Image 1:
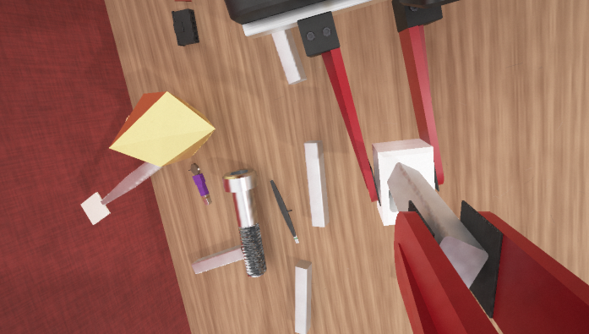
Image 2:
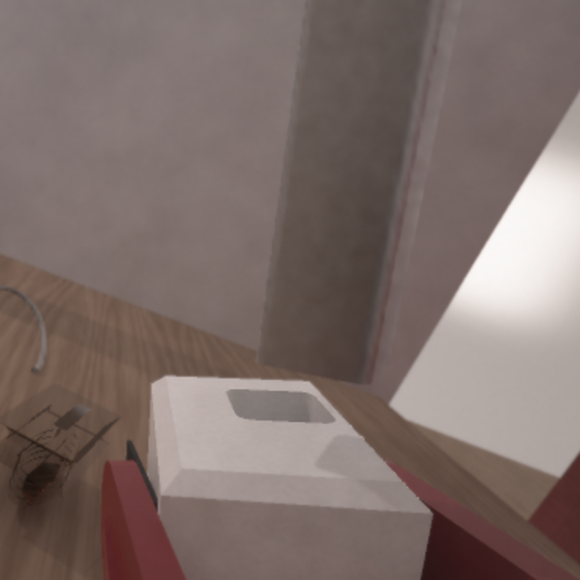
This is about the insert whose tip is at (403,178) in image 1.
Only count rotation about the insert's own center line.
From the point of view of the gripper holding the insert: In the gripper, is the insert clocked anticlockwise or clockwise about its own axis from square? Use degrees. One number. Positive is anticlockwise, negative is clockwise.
-24
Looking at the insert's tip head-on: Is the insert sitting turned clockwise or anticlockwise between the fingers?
Anticlockwise
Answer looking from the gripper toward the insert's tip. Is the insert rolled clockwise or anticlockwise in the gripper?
Clockwise
